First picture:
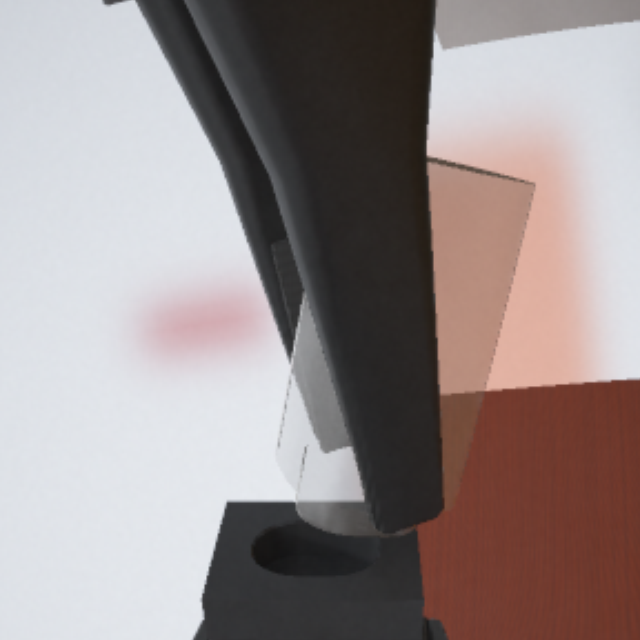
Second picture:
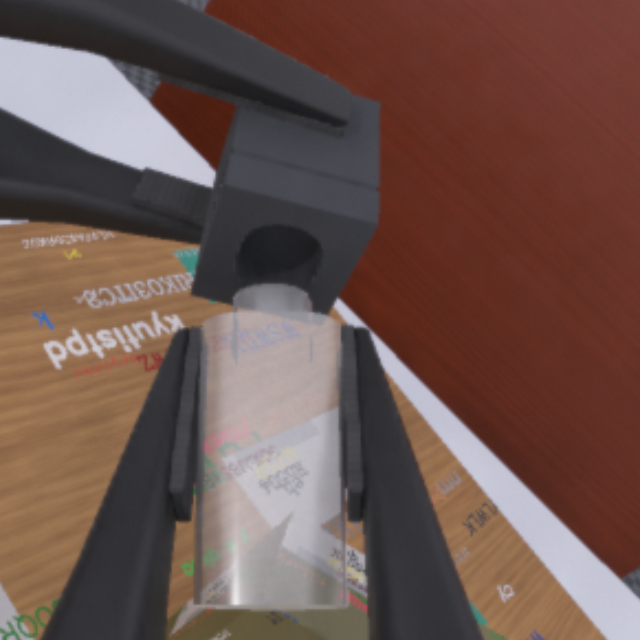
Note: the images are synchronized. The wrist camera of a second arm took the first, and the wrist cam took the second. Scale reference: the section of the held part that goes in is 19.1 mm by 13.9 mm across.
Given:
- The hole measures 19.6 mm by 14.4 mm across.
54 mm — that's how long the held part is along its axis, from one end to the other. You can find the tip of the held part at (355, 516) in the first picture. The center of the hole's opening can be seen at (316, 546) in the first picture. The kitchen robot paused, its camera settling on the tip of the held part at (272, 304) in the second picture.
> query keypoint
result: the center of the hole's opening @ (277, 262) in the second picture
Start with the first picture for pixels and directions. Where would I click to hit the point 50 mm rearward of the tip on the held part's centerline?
(428, 185)
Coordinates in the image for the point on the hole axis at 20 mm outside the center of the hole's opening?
(311, 430)
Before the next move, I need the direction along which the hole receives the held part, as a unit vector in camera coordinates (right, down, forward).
[0.00, 0.86, 0.52]
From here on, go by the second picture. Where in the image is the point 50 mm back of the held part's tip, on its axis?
(271, 586)
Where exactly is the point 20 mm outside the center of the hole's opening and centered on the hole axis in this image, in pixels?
(266, 356)
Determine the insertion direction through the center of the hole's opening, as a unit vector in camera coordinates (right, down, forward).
[0.06, -0.73, 0.68]
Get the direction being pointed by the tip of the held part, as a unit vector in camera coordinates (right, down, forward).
[-0.01, -0.87, 0.49]
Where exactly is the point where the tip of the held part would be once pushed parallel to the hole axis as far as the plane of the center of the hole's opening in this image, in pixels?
(275, 283)
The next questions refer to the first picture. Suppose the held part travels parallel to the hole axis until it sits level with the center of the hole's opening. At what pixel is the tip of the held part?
(355, 542)
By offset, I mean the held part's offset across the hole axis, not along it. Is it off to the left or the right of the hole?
right
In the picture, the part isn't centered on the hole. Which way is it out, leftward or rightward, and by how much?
Rightward, 6.1 mm
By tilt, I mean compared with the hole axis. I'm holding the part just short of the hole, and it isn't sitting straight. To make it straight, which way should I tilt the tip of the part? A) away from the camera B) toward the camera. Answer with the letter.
A
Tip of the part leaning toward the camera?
Yes
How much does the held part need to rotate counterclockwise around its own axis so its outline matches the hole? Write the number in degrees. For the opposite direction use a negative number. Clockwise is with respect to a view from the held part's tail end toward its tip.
-17
